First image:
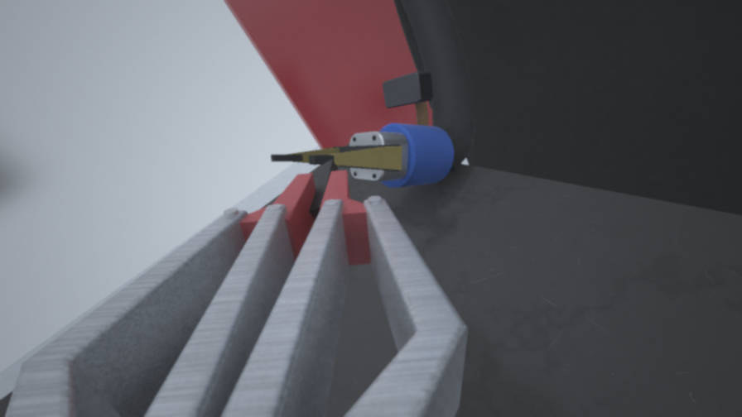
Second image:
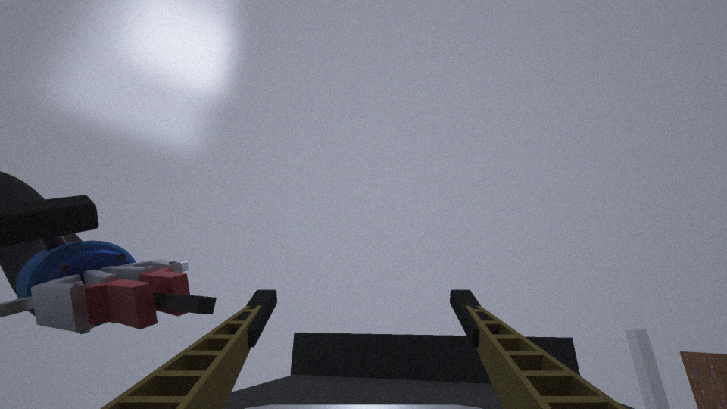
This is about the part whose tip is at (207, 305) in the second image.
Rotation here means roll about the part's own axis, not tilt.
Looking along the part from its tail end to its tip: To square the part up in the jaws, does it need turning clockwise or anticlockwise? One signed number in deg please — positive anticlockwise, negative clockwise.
-24
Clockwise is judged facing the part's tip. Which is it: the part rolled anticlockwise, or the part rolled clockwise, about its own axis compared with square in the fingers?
Clockwise
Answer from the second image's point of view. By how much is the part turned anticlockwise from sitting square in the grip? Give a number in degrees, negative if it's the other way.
-24
